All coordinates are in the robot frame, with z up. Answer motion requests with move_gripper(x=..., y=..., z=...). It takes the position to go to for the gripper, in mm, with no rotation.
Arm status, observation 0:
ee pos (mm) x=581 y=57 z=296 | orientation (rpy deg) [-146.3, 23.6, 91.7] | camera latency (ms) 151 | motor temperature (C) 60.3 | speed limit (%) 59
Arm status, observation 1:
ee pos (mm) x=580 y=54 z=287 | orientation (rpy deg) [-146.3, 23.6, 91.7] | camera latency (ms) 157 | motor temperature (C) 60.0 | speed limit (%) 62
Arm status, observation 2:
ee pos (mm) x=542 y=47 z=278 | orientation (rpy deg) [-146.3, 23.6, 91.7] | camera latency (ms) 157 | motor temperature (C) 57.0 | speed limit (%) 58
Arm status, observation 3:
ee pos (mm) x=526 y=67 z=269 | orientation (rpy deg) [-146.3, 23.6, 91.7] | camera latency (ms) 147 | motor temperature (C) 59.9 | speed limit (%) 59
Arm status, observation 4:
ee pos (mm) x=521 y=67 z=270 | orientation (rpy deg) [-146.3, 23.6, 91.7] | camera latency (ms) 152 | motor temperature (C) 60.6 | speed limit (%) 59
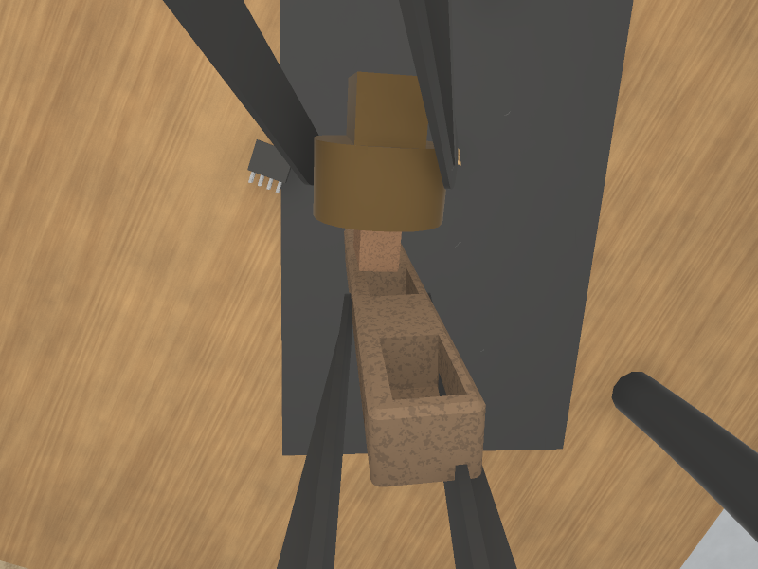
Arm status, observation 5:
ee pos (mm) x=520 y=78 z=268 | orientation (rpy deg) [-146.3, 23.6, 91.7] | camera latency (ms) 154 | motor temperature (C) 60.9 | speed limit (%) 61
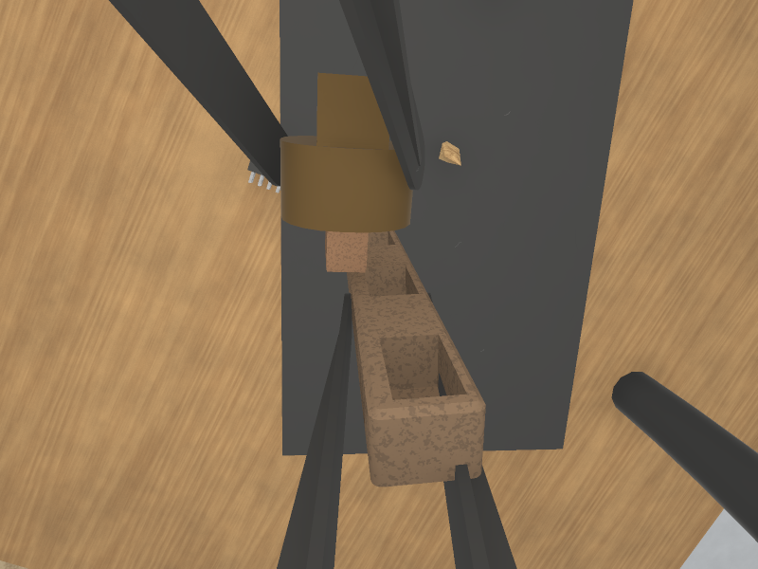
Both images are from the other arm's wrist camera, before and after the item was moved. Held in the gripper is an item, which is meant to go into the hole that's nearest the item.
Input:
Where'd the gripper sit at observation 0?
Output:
x=581 y=57 z=296
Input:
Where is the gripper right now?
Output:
x=520 y=78 z=268
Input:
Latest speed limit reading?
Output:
61%
